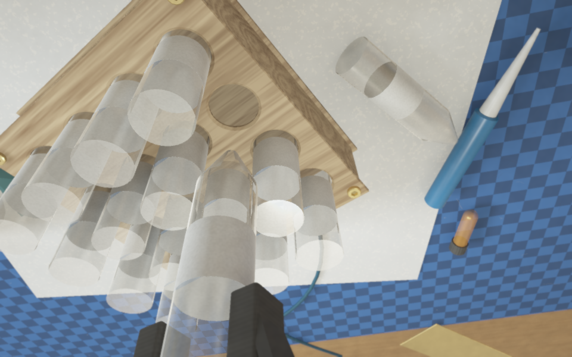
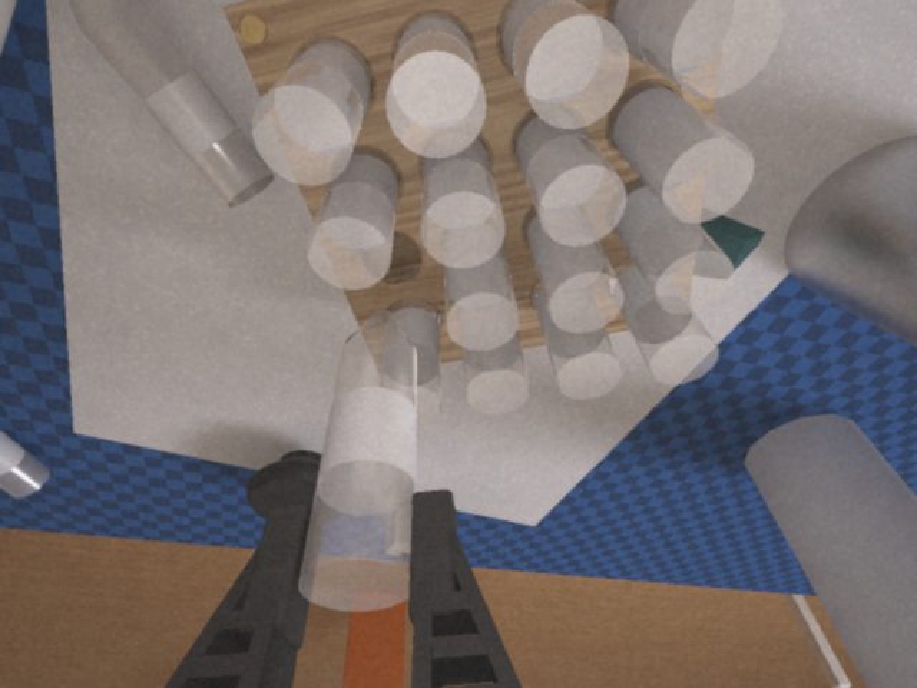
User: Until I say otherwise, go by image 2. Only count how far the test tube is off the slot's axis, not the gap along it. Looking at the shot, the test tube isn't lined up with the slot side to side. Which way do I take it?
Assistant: Right
